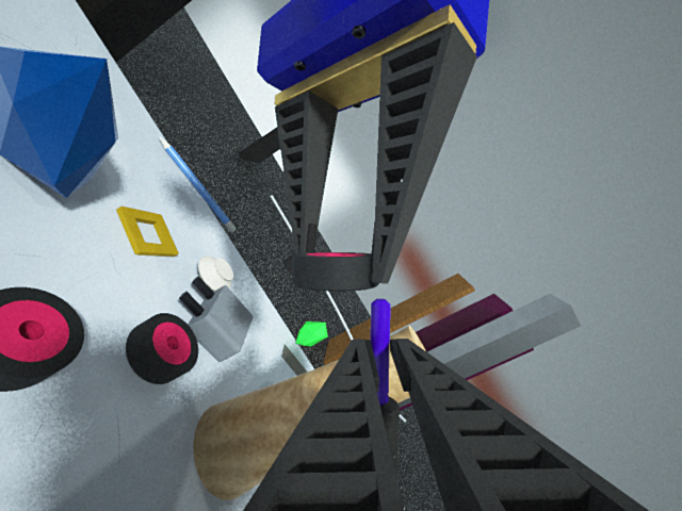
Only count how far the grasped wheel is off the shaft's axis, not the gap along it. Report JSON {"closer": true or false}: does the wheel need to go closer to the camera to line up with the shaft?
{"closer": true}
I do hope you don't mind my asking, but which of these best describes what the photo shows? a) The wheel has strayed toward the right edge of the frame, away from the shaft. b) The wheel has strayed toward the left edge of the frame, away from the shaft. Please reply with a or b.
b
